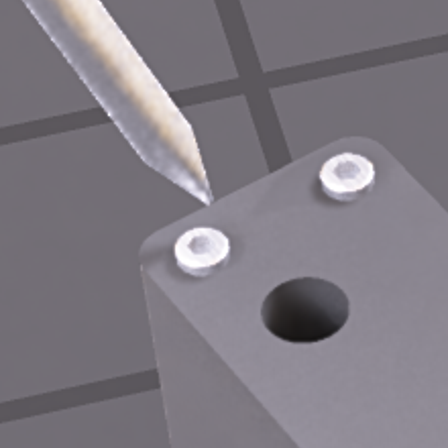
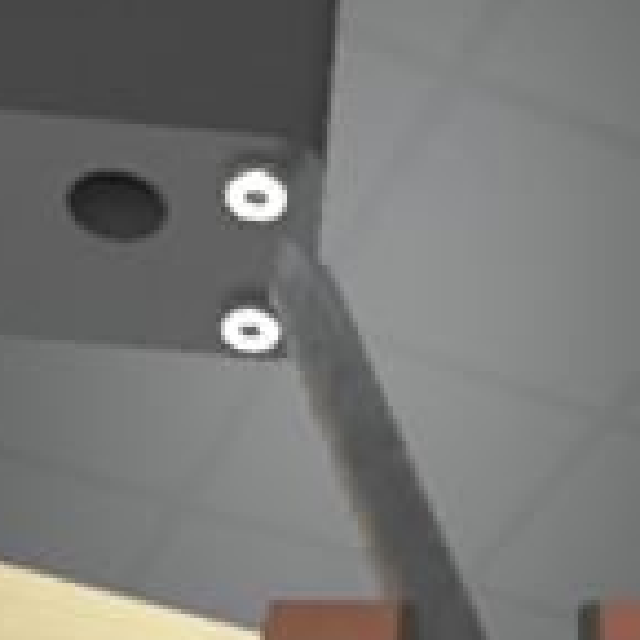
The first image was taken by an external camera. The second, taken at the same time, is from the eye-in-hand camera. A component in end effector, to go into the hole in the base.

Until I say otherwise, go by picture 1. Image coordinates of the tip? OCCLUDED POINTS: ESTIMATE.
[209, 201]
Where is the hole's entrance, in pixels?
[305, 310]
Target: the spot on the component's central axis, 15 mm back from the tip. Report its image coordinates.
[131, 95]
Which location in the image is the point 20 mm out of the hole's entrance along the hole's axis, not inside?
[288, 157]
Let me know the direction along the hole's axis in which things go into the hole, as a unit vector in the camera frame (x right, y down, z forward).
[0.04, 0.58, 0.82]
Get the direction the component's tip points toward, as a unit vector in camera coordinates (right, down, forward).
[0.43, 0.53, 0.73]
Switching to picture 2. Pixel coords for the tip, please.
[284, 241]
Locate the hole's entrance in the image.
[117, 206]
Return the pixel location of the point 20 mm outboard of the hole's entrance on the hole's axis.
[86, 387]
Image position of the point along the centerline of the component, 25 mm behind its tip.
[346, 398]
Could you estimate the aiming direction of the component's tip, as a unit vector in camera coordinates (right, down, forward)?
[-0.26, -0.57, 0.78]
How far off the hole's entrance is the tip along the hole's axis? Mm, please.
3.6 mm
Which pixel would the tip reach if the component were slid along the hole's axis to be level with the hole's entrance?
[287, 211]
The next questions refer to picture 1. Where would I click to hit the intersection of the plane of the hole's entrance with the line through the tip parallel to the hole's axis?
[213, 227]
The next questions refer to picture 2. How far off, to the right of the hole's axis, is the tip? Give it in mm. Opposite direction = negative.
14.2
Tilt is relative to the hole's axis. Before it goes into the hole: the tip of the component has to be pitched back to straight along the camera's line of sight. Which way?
Toward the lens
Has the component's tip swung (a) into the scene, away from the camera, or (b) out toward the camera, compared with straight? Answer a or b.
a
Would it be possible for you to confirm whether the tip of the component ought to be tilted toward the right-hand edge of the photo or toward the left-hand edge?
It ought to be tilted toward the right-hand edge.
